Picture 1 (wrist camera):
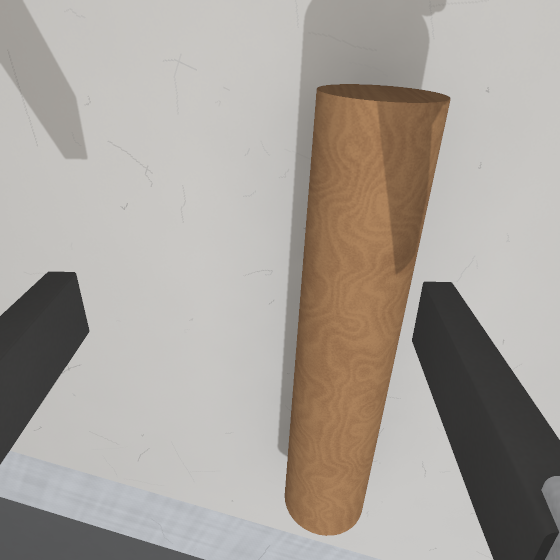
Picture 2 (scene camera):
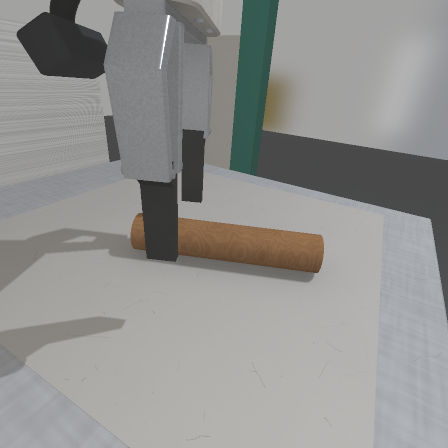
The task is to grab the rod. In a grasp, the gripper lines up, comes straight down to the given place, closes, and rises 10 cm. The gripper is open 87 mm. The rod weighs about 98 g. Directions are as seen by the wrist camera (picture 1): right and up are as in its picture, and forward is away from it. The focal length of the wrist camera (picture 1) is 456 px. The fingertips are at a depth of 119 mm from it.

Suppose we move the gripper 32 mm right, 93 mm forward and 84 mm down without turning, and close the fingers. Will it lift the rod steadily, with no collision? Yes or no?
Yes
